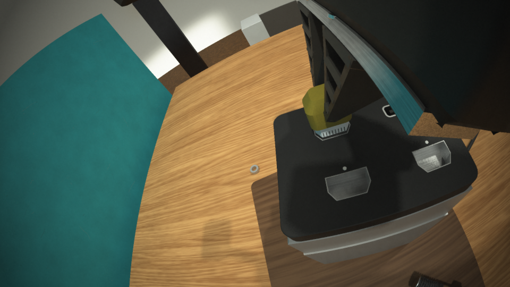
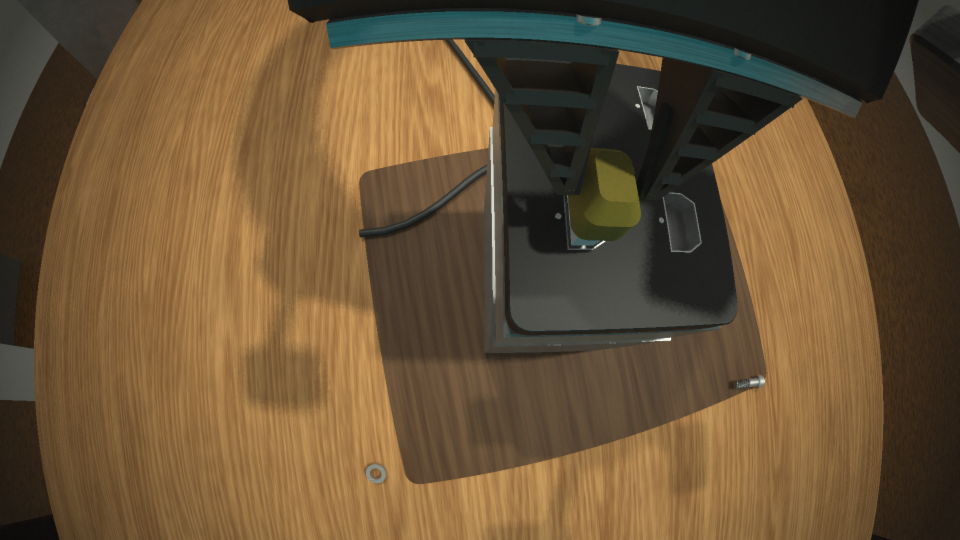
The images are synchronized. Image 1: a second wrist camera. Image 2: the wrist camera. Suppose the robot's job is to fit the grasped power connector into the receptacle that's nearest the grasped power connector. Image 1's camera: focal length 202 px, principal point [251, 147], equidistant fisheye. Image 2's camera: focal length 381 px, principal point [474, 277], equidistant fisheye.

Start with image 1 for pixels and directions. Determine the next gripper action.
It's lined up and straight, so push it straight in.
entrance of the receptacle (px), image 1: [332, 128]
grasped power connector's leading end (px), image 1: [331, 126]
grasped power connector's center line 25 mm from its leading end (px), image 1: [324, 95]
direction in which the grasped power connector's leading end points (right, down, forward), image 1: [0.44, 0.56, 0.70]
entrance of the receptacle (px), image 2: [585, 217]
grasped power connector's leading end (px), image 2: [586, 215]
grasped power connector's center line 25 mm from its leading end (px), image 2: [612, 180]
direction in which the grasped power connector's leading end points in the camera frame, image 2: [-0.02, 0.22, 0.98]
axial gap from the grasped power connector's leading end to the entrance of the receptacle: 2 mm
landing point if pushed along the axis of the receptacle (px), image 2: [585, 216]
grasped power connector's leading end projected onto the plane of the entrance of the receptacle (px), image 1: [332, 128]
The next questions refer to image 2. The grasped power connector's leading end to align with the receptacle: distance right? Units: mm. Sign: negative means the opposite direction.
0
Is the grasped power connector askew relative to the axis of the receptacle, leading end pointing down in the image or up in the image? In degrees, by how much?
0°
